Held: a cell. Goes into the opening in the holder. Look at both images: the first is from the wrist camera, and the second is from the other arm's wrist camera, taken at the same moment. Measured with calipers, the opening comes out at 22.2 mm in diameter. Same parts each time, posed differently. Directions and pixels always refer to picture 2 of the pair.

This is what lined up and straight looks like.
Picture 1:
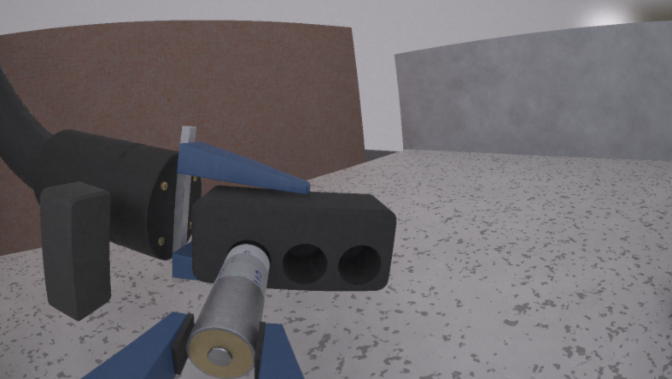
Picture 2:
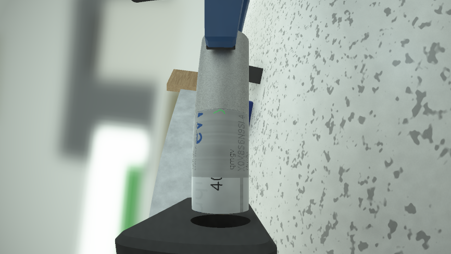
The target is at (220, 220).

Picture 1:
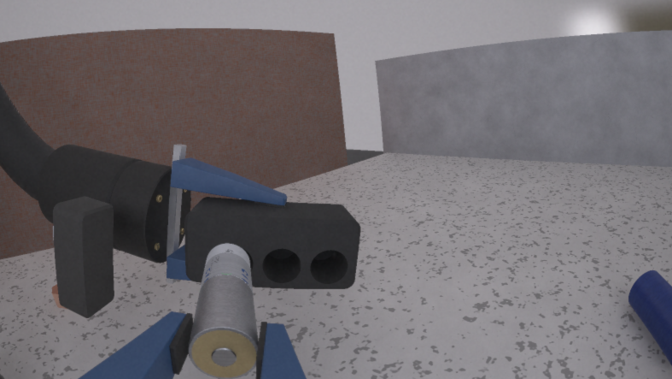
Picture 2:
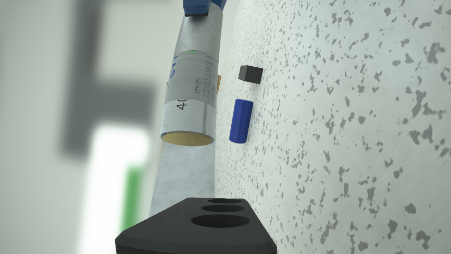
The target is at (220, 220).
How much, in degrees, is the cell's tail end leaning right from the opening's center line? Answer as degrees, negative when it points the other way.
+0.7
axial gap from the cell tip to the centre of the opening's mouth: 29.8 mm

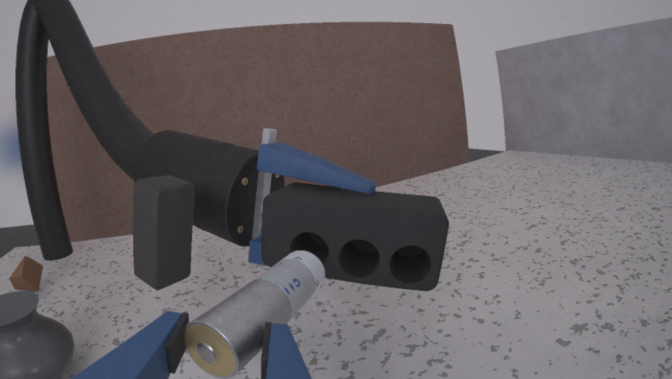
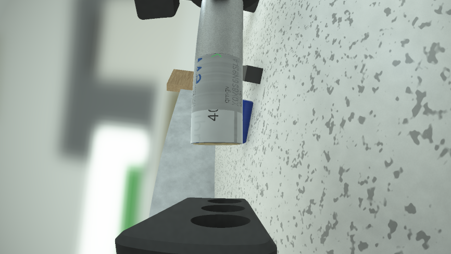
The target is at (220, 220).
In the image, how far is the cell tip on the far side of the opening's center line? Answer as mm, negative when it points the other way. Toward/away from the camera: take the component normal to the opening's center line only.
+6.2
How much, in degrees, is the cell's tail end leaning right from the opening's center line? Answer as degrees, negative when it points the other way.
-1.2
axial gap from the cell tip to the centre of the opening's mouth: 29.2 mm

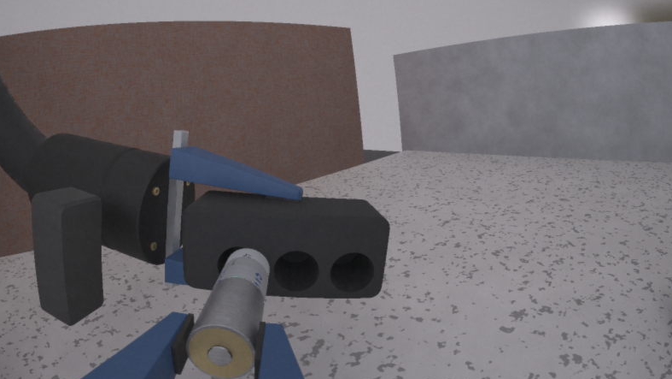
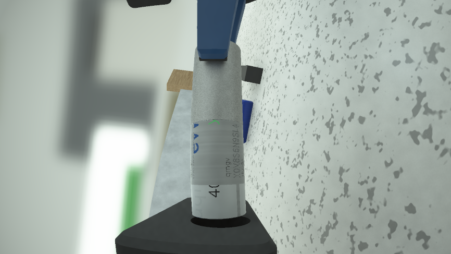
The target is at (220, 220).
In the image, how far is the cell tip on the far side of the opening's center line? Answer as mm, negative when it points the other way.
+4.2
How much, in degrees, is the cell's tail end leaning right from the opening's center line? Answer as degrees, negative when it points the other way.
-2.2
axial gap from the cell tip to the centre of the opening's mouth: 1.5 mm

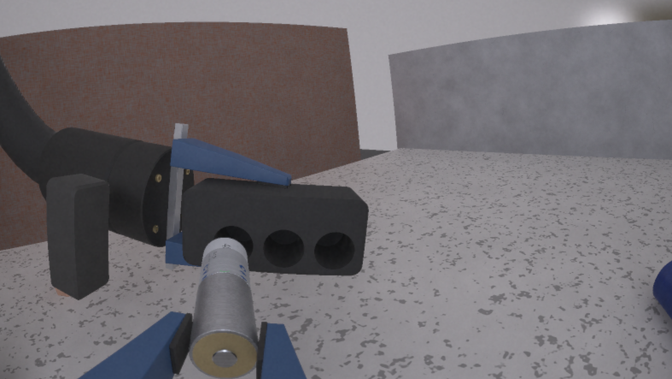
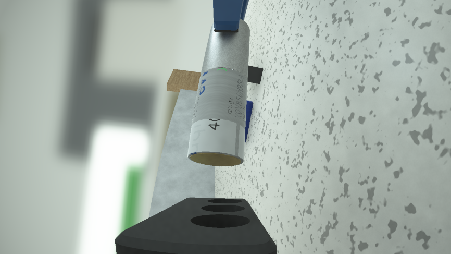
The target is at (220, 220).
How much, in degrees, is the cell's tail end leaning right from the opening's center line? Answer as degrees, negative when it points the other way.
+3.5
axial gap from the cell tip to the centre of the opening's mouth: 22.2 mm

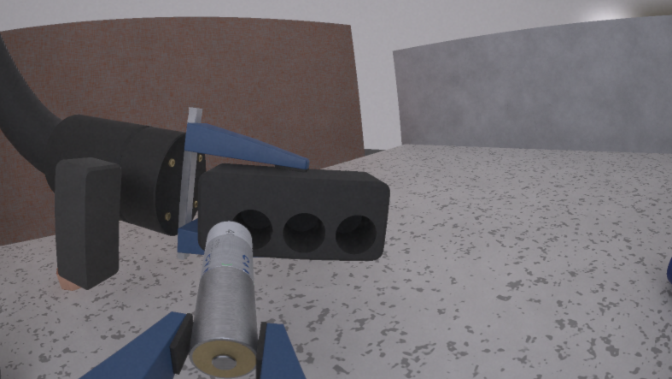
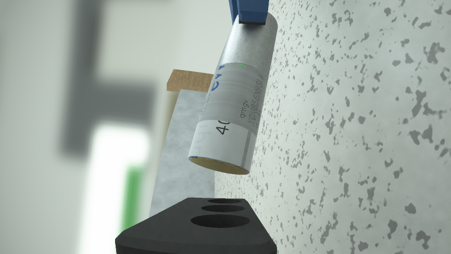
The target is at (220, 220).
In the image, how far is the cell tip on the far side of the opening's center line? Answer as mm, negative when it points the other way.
-8.1
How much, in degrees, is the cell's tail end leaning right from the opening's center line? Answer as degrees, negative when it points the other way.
+12.5
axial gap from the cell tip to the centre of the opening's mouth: 19.5 mm
